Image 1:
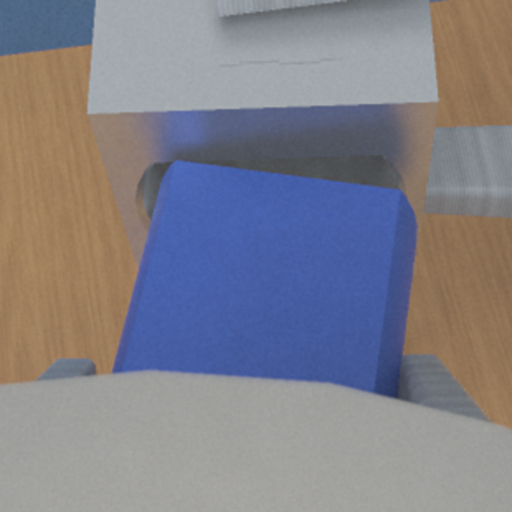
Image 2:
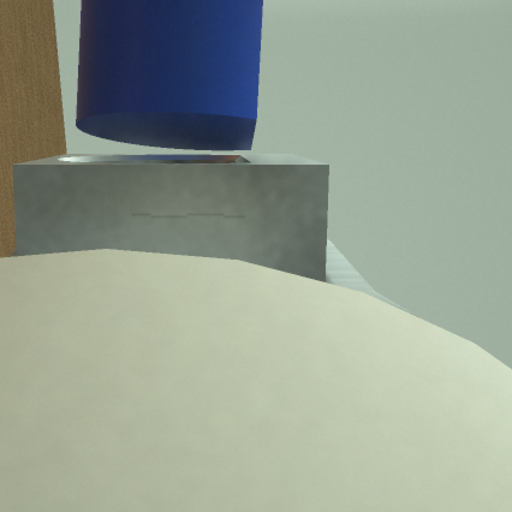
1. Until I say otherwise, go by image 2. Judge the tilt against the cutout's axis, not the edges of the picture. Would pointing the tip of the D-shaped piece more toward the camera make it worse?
Yes
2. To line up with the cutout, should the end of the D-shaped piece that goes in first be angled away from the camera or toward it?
away
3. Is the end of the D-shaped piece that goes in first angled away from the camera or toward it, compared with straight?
toward
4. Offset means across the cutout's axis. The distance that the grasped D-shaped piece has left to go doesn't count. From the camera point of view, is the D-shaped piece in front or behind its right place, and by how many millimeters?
In front, 2.4 mm
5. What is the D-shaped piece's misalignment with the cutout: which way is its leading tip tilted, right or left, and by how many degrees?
Left, 3 degrees
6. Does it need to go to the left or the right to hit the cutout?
left
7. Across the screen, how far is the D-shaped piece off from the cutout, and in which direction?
2.3 mm to the right
